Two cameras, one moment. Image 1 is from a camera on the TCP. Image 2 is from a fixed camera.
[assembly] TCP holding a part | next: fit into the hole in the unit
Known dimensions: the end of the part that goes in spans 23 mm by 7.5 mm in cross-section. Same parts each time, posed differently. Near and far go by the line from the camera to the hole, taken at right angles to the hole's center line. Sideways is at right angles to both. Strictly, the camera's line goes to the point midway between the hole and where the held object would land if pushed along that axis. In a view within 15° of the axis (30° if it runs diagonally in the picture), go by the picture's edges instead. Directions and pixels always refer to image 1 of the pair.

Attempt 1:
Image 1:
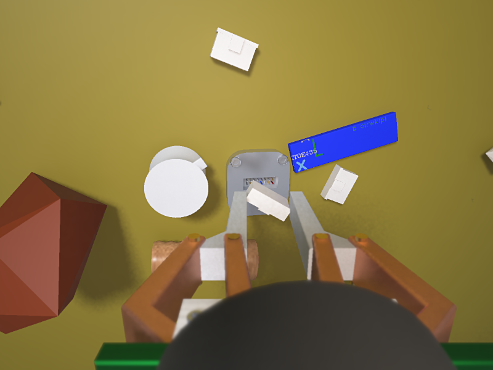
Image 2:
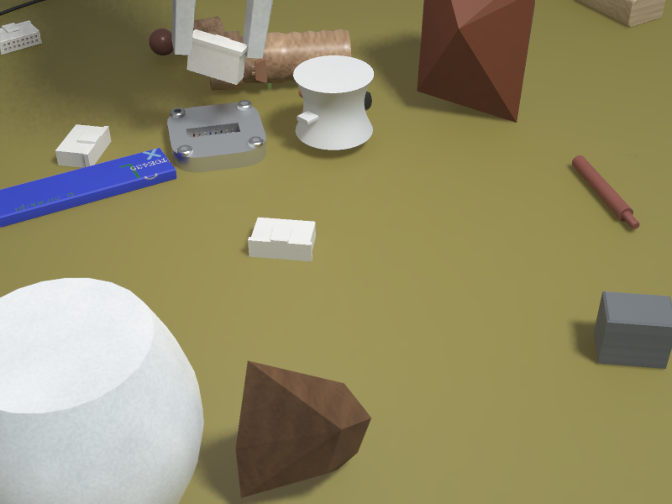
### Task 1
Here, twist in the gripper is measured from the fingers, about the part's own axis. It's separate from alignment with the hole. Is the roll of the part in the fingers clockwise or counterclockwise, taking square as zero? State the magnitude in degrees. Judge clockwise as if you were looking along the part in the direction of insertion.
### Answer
Clockwise, 31 degrees
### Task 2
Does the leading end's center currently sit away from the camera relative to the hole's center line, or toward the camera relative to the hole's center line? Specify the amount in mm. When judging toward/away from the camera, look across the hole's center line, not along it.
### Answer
Toward, 5 mm
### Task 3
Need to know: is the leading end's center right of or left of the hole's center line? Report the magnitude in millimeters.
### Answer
0 mm
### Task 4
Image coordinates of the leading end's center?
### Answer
(266,194)
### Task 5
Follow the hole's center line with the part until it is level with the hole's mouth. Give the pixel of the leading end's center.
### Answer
(256,177)
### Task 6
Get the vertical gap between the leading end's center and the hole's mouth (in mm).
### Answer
30 mm

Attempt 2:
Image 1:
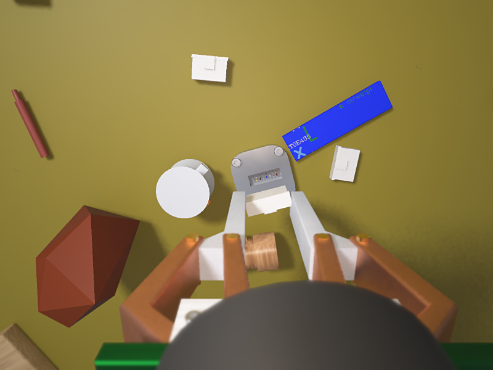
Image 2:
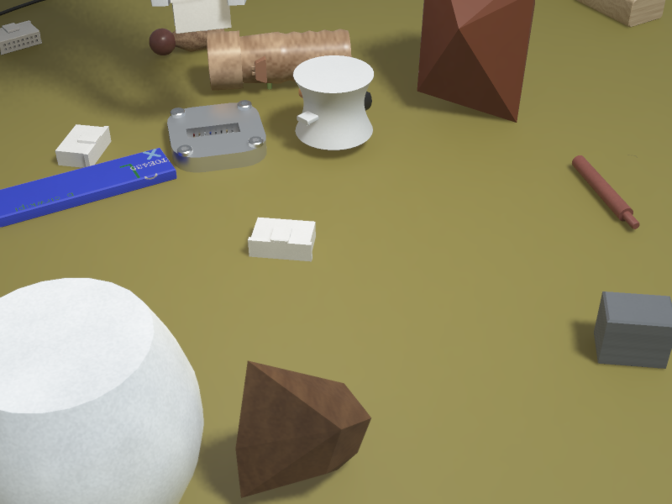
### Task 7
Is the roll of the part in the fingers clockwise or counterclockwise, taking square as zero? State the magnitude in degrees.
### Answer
Counterclockwise, 15 degrees
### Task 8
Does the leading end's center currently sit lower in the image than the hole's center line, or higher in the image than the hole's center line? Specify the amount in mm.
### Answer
0 mm
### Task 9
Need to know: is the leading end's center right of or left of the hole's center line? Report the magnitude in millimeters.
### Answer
0 mm
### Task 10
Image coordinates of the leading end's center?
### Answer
(267,196)
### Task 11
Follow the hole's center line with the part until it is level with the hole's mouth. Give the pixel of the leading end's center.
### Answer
(264,176)
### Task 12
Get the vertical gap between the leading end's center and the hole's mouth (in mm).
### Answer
50 mm

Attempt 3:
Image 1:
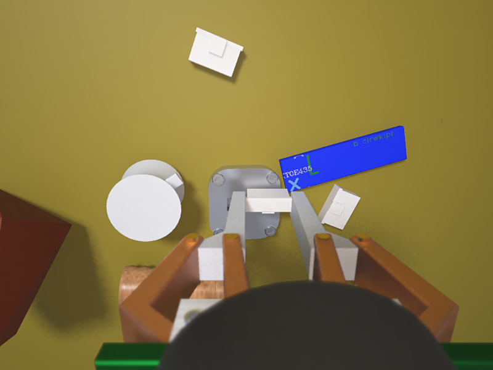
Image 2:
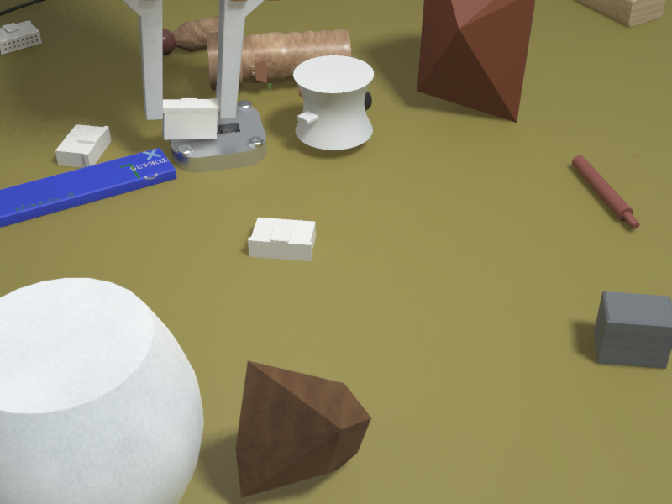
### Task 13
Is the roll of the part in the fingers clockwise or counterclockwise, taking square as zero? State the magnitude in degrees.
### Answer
0 degrees
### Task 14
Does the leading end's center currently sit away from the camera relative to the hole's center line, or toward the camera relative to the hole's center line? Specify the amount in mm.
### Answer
Toward, 2 mm
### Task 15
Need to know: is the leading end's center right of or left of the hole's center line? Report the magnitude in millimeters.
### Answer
Right, 13 mm
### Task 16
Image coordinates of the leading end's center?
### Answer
(266,194)
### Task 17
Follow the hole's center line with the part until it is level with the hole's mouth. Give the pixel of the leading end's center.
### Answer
(266,193)
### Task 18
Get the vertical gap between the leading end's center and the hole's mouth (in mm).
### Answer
3 mm

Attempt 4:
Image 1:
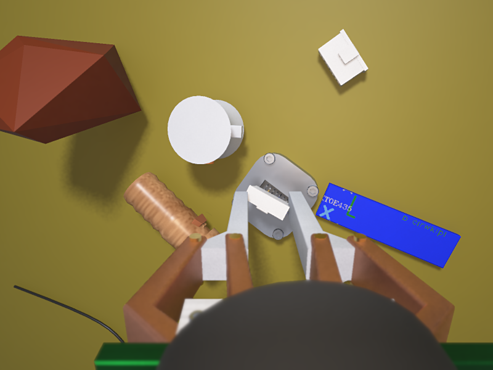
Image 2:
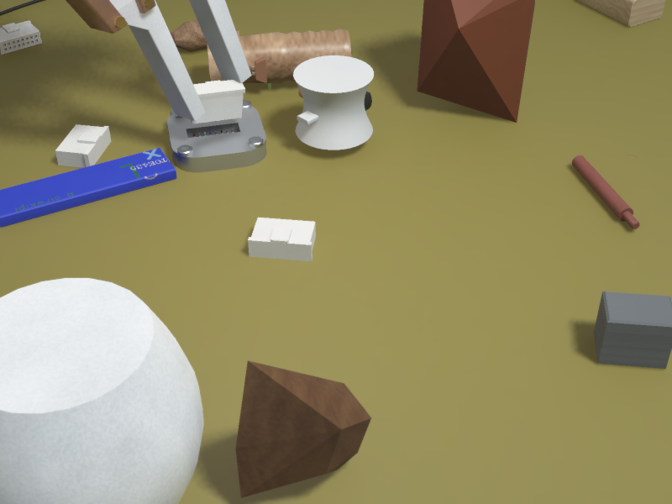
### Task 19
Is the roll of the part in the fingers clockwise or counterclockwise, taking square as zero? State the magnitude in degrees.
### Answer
Clockwise, 28 degrees
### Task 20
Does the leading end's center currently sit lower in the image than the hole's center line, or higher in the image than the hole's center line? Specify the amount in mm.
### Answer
Lower, 1 mm
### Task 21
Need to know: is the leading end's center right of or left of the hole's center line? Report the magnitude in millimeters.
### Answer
Left, 3 mm
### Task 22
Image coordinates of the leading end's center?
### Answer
(271,200)
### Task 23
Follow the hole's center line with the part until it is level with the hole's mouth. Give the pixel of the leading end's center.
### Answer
(272,198)
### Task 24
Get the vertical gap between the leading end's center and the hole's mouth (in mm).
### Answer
5 mm
